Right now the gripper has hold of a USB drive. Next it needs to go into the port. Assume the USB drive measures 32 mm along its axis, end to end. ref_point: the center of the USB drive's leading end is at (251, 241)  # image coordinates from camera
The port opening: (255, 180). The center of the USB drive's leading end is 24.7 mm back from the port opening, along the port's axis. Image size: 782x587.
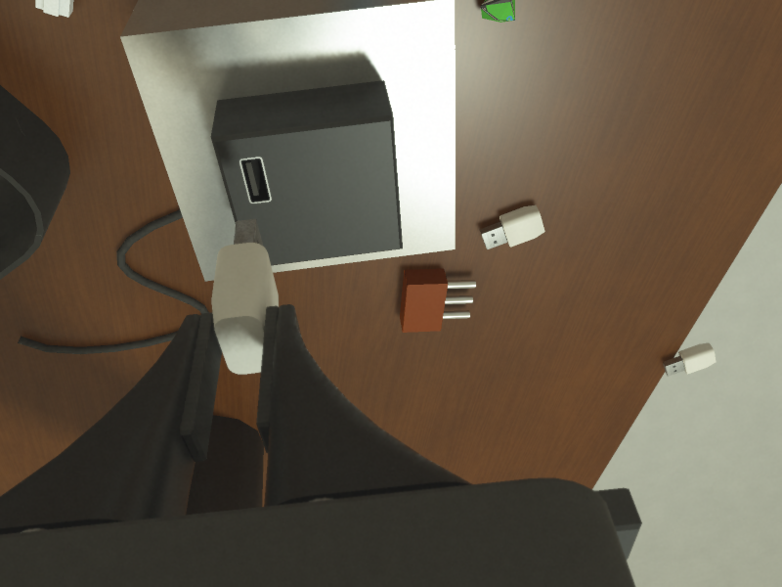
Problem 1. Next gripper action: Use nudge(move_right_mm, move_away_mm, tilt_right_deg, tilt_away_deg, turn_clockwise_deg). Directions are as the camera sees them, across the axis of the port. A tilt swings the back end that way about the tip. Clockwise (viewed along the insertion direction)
nudge(0.0, 0.0, 0, 0, 0)
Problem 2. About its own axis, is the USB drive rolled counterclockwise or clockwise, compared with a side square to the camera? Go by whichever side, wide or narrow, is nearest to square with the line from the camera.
counterclockwise
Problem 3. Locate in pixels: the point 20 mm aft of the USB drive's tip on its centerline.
(247, 302)
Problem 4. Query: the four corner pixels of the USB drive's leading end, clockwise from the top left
(235, 220), (256, 217), (267, 260), (247, 263)
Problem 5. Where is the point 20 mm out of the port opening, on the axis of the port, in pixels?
(252, 228)
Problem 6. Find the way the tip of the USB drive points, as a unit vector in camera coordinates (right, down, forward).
[-0.11, -0.67, 0.74]
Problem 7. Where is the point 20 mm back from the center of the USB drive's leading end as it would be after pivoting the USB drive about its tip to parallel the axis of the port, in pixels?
(247, 302)
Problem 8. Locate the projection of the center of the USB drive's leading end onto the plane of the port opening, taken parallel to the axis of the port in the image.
(255, 180)
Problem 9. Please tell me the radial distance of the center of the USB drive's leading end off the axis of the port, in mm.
0
